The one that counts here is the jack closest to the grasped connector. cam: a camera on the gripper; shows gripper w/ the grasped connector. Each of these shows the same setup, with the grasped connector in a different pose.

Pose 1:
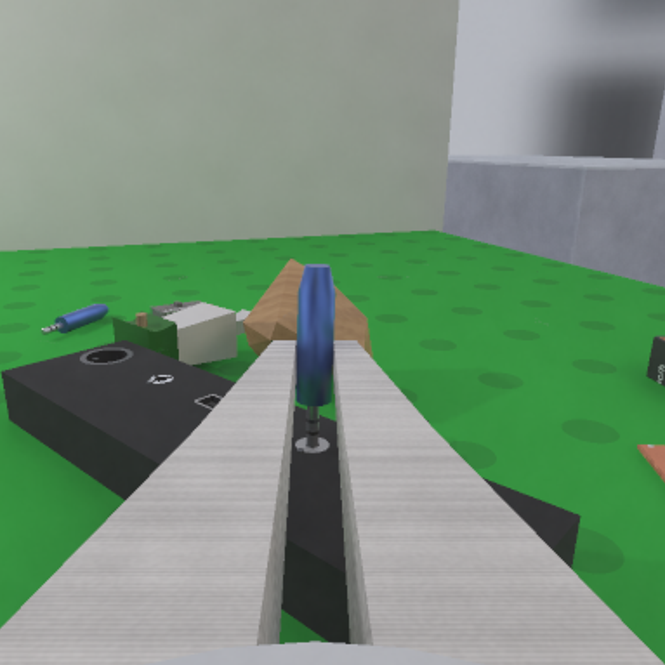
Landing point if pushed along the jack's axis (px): (312, 449)
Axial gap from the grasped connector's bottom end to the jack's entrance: 0.9 mm

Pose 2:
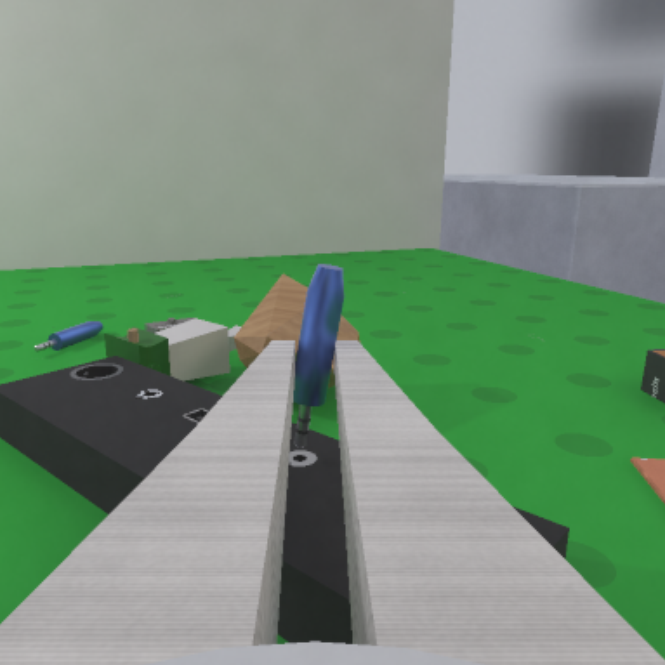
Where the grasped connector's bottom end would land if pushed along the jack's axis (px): (299, 458)
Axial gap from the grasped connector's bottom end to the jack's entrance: 4.0 mm

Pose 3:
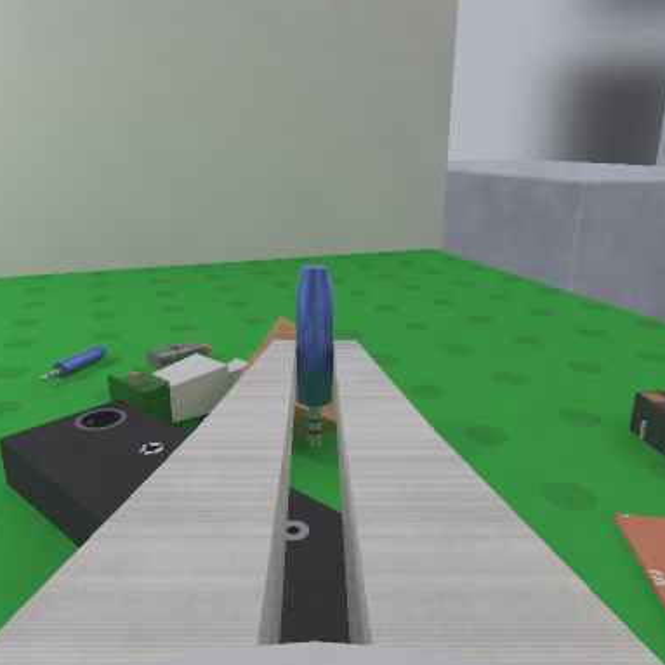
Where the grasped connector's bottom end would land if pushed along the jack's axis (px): (314, 530)
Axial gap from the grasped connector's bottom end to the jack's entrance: 28.2 mm

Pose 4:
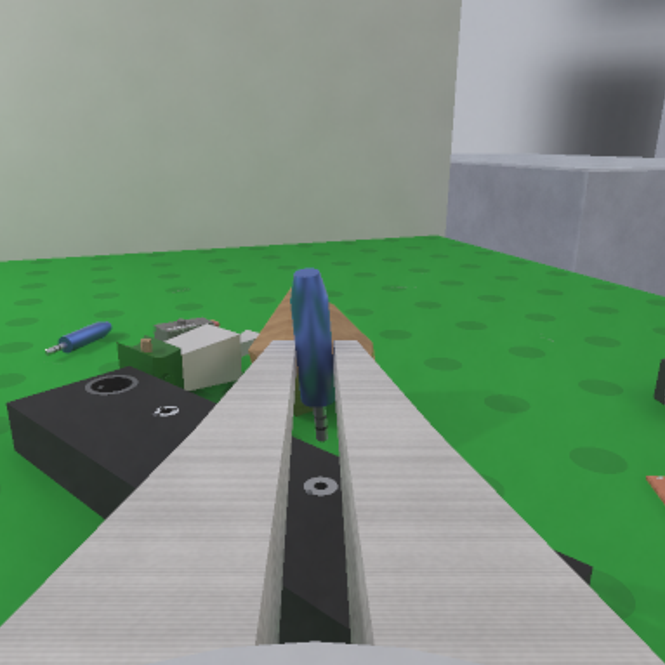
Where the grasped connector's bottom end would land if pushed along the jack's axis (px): (322, 473)
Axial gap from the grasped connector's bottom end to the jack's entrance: 11.2 mm

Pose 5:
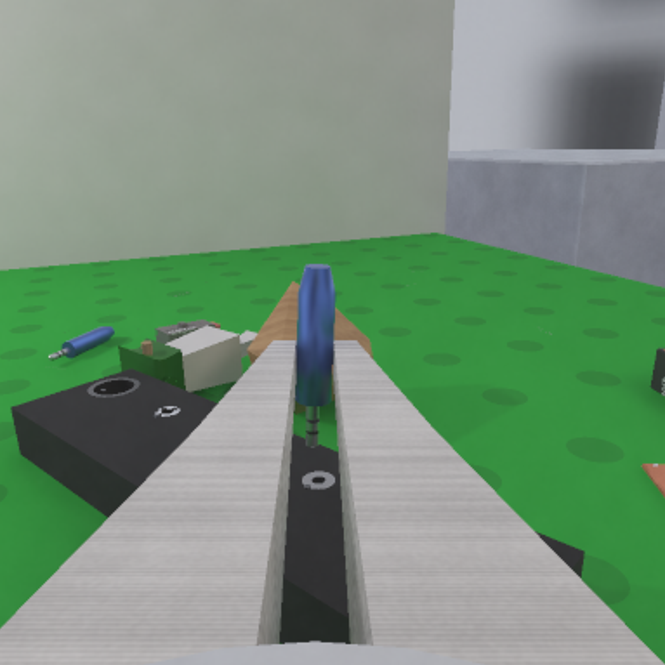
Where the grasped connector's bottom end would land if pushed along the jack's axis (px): (313, 482)
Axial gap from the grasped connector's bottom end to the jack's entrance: 11.7 mm

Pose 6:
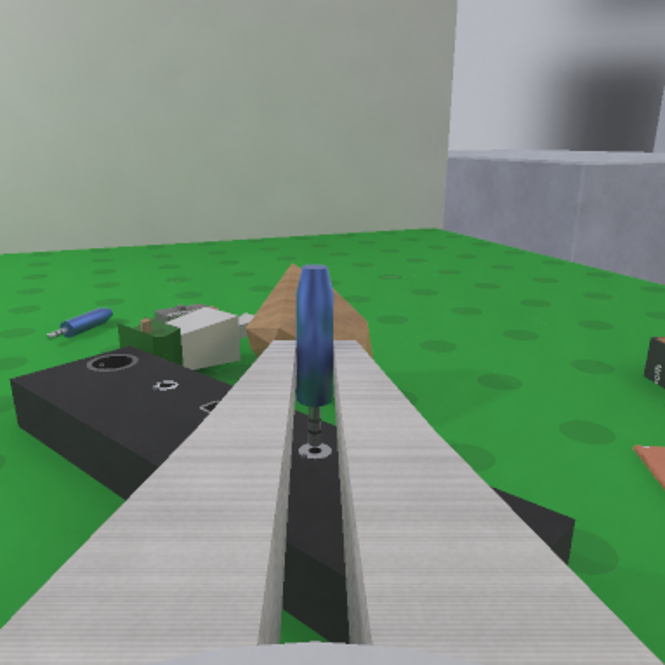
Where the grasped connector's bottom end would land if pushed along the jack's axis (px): (314, 459)
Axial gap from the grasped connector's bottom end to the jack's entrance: 4.7 mm

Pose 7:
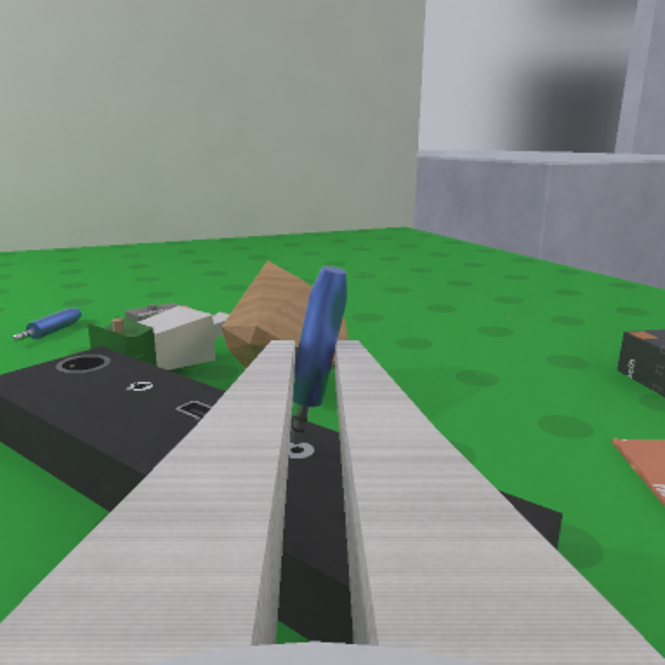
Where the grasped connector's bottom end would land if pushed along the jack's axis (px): (295, 451)
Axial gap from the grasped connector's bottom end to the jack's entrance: 3.0 mm

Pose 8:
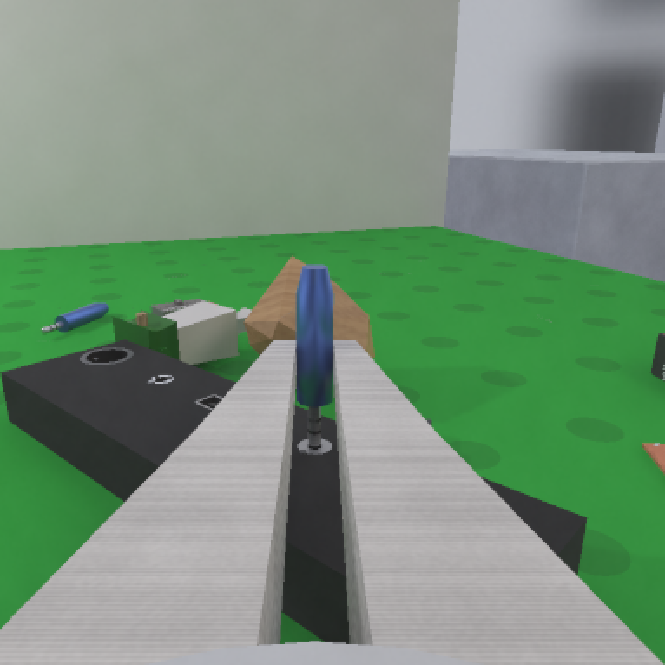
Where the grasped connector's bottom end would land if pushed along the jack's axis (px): (314, 446)
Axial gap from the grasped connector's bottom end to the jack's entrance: 0.3 mm
